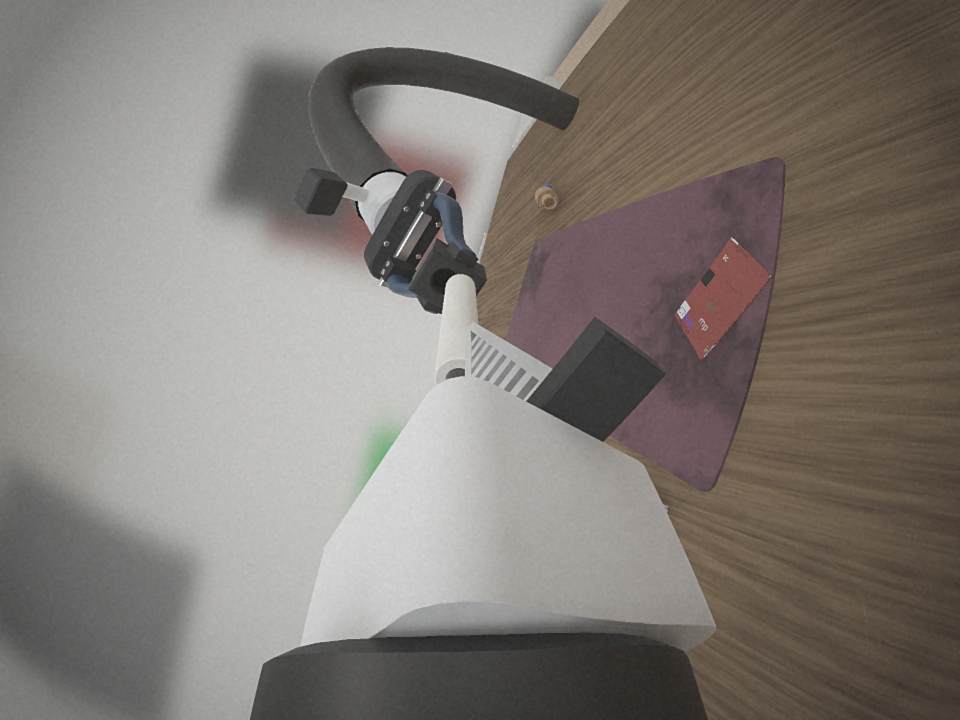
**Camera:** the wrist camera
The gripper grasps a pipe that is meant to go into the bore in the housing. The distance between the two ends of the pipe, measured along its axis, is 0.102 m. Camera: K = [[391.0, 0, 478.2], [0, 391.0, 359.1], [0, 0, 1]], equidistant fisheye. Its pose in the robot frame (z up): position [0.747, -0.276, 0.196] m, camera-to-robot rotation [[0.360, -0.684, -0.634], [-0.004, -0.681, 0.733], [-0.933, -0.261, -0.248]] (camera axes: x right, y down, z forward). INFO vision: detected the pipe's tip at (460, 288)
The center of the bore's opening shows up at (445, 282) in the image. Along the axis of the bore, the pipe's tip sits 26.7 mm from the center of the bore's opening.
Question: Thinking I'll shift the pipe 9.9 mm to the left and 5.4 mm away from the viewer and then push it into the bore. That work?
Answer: Yes. It's already straight, so go ahead.

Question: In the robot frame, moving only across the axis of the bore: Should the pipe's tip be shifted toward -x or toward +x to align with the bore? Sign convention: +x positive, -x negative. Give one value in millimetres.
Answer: -7.6

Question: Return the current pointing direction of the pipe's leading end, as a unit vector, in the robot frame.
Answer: [-0.24, 0.97, -0.06]

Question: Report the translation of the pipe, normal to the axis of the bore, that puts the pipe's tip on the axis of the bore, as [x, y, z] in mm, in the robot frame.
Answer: [-7.6, -1.4, 8.2]

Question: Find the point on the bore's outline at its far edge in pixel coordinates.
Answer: (444, 295)

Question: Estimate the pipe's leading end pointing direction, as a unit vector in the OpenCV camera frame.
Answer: [-0.04, -0.48, 0.88]

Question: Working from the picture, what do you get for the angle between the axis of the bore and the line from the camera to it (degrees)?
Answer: 18

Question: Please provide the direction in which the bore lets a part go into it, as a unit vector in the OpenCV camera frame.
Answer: [-0.04, -0.48, 0.88]

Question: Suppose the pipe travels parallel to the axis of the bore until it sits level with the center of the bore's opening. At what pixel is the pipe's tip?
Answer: (460, 275)

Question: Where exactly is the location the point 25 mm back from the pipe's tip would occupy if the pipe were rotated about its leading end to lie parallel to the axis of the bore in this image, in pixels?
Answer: (460, 303)
